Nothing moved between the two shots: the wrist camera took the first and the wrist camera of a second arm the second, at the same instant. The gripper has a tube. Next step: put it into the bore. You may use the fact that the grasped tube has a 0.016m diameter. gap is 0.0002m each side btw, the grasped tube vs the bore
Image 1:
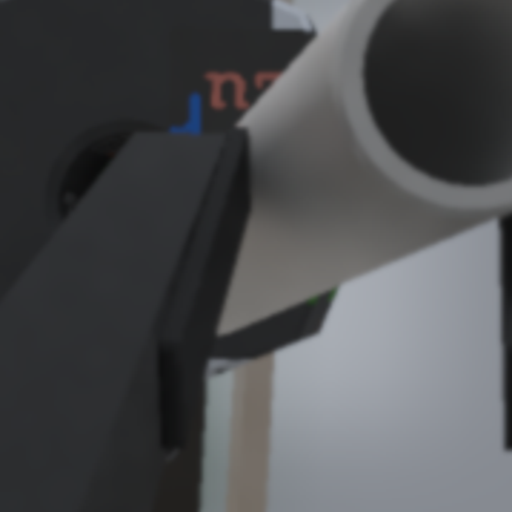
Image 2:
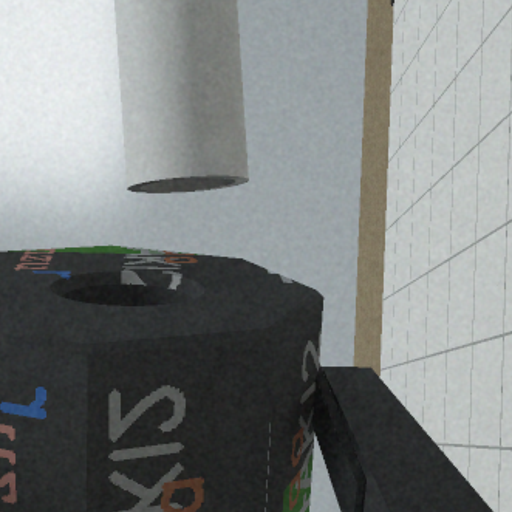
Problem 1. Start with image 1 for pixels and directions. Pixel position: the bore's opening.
[125, 200]
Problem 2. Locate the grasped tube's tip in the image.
[206, 264]
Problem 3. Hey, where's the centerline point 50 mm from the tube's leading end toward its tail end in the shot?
[279, 212]
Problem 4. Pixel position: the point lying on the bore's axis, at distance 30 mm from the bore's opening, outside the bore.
[76, 190]
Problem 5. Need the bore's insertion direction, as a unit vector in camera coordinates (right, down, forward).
[-0.03, 0.09, 1.00]
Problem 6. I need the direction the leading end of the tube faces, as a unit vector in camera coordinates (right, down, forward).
[-0.29, 0.17, 0.94]
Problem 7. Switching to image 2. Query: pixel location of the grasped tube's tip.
[187, 184]
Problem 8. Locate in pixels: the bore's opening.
[127, 287]
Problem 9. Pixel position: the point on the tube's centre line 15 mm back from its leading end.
[180, 69]
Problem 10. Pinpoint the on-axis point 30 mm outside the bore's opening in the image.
[131, 35]
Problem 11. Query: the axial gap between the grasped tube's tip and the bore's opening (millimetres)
11.4 mm
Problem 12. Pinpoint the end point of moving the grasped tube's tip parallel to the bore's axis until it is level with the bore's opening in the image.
[185, 270]
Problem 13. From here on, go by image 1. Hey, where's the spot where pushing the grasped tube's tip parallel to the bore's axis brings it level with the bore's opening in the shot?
[219, 265]
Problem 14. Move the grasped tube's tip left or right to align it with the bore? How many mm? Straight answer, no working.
Left, 11.2 mm
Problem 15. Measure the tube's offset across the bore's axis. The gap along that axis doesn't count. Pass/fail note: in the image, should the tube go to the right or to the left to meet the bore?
To the left
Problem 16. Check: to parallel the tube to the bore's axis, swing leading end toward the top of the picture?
Yes
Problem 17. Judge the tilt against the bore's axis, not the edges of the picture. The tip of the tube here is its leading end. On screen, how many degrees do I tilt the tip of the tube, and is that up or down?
5°, up
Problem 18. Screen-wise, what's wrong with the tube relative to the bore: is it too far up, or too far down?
It's too far down on the screen.
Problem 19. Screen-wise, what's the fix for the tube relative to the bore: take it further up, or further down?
Take it further up on the screen.
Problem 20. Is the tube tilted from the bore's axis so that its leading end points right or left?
Left
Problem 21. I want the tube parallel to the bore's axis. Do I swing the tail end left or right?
Left
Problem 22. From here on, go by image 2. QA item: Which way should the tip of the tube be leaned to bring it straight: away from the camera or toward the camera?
The tip should be leaned 15° away from the camera.
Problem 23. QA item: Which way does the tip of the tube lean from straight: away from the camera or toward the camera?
The tip leans 15° toward the camera.
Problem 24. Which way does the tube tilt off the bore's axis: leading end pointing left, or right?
Right
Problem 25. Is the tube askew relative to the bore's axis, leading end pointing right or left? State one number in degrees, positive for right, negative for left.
5
